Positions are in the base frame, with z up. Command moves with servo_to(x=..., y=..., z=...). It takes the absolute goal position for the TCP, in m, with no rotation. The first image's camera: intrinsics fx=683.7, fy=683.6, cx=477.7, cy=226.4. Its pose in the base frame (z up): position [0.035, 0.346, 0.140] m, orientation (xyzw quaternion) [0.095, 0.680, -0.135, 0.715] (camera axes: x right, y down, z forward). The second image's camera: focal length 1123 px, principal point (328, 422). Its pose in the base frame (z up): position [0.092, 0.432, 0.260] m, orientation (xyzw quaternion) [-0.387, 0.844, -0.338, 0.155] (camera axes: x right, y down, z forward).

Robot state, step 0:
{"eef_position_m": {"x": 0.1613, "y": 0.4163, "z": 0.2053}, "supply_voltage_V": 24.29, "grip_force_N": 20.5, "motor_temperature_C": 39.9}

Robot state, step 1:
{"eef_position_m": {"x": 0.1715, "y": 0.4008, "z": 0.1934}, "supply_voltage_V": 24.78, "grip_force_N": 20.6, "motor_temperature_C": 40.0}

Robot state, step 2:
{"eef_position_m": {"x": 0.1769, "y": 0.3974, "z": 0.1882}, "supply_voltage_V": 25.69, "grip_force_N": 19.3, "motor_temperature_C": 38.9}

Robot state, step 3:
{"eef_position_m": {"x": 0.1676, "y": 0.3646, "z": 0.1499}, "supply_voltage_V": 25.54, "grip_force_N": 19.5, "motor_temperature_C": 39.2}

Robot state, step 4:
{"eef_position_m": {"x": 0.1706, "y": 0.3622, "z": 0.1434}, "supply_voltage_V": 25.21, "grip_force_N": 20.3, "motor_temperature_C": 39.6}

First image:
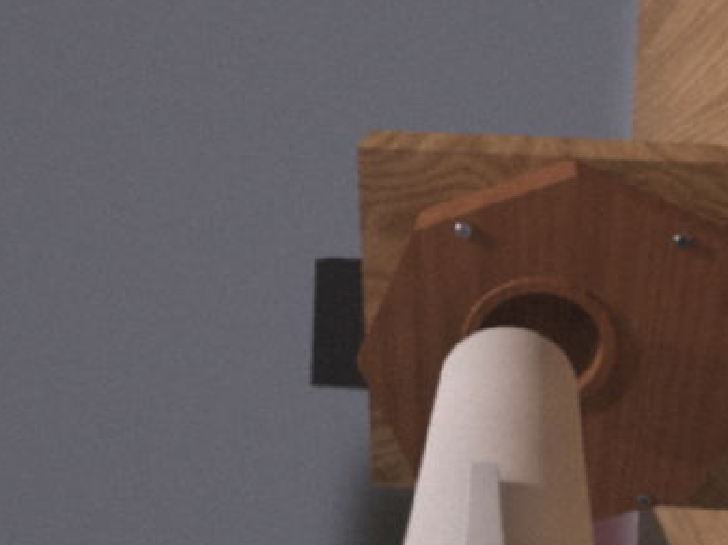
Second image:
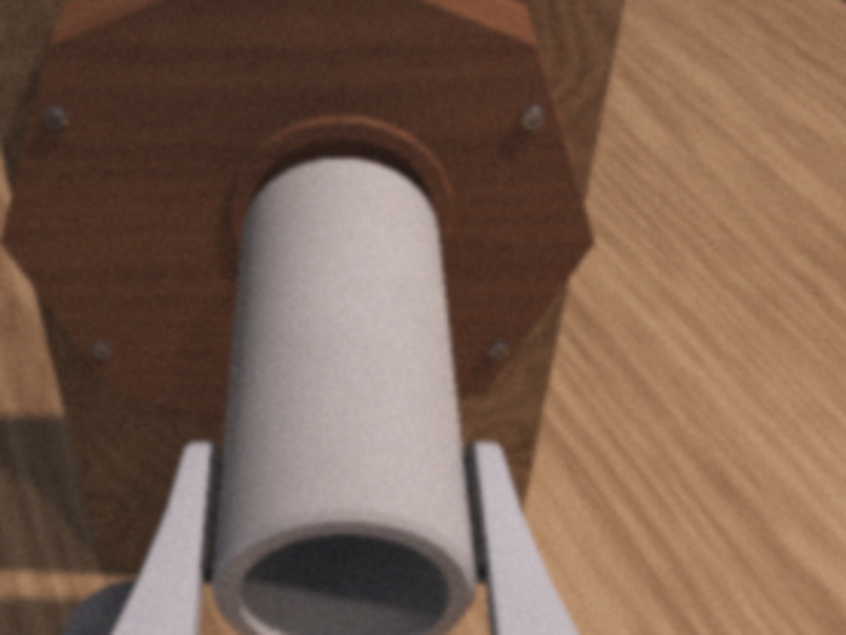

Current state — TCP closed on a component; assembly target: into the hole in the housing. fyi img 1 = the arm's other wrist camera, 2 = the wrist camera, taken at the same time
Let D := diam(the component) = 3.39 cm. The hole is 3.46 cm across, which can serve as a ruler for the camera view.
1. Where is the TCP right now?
{"x": 0.1706, "y": 0.3622, "z": 0.1434}
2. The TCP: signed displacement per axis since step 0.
{"x": 0.0093, "y": -0.0541, "z": -0.0619}
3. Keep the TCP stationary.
servo_to(x=0.1706, y=0.3622, z=0.1434)
